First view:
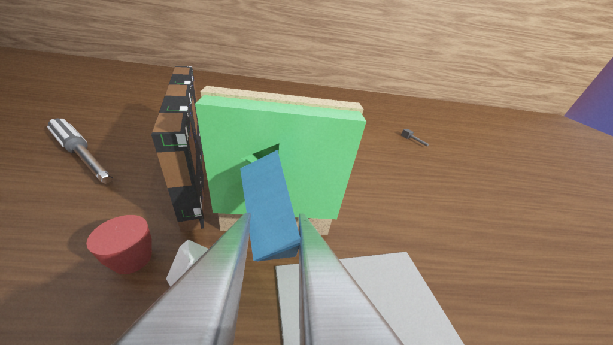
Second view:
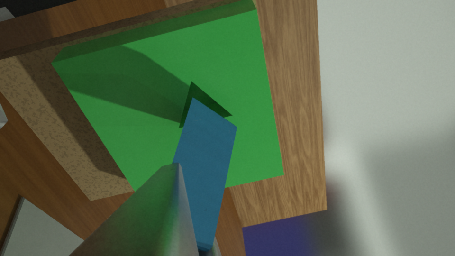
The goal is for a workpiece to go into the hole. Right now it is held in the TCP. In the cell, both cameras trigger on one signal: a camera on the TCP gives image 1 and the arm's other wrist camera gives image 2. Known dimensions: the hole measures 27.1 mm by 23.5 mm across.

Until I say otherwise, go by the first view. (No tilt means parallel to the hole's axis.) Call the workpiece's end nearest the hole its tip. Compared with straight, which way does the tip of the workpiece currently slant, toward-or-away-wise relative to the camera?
Toward the camera
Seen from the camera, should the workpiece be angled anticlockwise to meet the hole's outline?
No
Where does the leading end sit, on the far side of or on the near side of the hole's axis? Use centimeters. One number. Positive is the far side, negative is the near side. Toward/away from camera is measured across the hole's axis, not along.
-0.21
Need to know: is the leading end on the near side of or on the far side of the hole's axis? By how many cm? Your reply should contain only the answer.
near side, 0.21 cm
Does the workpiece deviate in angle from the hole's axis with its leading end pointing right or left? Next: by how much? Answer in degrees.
left, 18°
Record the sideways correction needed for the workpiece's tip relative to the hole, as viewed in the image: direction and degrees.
Right, 18°
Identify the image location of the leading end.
[264, 163]
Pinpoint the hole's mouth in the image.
[265, 160]
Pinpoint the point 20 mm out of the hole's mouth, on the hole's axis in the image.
[262, 179]
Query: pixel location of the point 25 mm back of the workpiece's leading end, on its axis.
[272, 199]
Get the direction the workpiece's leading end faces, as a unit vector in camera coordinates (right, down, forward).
[-0.26, -0.82, 0.50]
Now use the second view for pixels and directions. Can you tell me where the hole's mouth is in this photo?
[201, 109]
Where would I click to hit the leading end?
[205, 116]
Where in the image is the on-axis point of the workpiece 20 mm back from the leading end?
[195, 155]
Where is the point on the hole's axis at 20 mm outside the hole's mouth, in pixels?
[202, 136]
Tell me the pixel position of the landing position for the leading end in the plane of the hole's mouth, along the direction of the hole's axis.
[205, 108]
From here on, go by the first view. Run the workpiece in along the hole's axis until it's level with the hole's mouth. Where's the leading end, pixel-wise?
[265, 157]
